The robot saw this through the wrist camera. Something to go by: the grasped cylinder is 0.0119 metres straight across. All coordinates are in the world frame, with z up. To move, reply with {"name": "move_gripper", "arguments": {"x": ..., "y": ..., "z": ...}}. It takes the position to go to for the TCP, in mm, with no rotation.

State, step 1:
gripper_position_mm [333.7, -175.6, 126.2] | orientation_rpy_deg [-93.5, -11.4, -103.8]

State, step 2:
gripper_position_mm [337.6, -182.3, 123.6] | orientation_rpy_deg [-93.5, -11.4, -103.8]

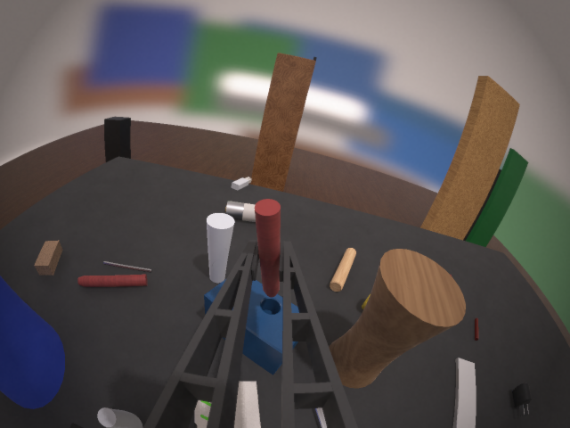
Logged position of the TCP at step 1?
[333.7, -175.6, 126.2]

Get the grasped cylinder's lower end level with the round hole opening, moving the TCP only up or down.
{"name": "move_gripper", "arguments": {"x": 337.6, "y": -182.3, "z": 107.9}}

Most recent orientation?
[-93.5, -11.4, -103.8]
